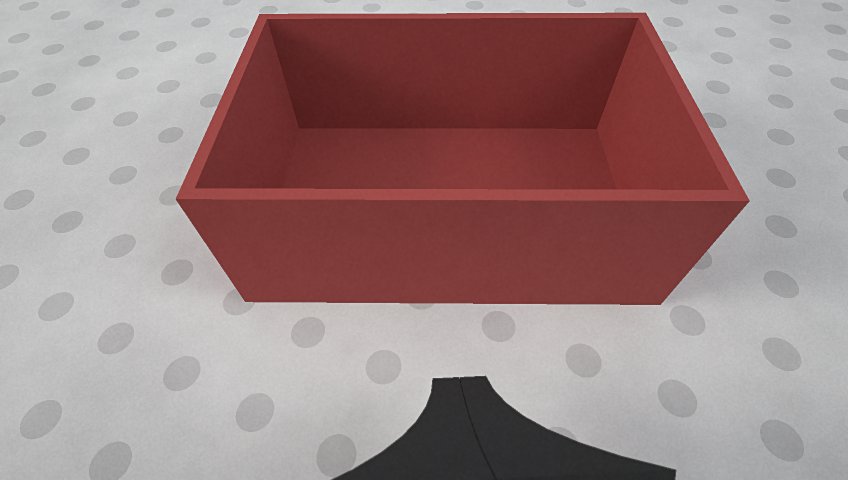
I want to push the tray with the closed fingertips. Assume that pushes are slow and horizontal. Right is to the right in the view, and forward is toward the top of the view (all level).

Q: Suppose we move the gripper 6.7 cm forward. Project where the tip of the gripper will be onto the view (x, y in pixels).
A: [450, 201]

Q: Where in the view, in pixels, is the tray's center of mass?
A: [450, 166]

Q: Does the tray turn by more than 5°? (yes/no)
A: no
